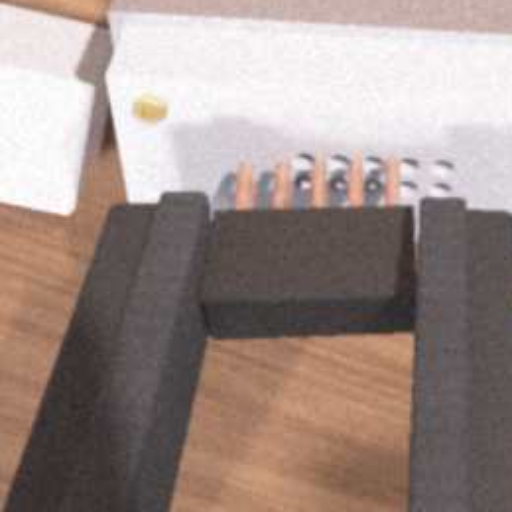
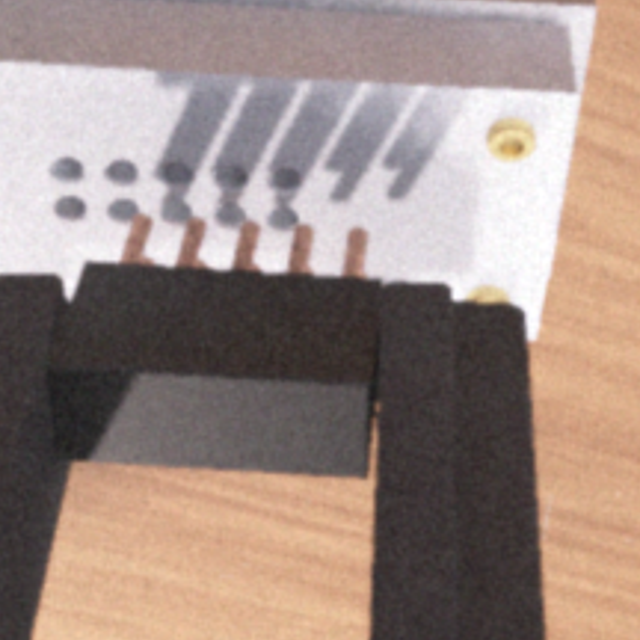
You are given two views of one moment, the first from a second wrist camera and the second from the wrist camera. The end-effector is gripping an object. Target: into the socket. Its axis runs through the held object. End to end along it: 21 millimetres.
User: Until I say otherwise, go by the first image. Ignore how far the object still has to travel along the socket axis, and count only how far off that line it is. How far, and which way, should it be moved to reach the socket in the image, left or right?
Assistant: 7.5 mm right
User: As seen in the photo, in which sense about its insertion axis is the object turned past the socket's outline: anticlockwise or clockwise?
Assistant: anticlockwise
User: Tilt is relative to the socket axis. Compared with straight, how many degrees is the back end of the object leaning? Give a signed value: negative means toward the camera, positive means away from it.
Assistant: +6.1°
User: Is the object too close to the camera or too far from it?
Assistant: Too close
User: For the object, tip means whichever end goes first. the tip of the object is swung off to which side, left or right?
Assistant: left
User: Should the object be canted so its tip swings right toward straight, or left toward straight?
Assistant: Right
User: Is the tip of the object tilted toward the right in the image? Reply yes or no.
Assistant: no
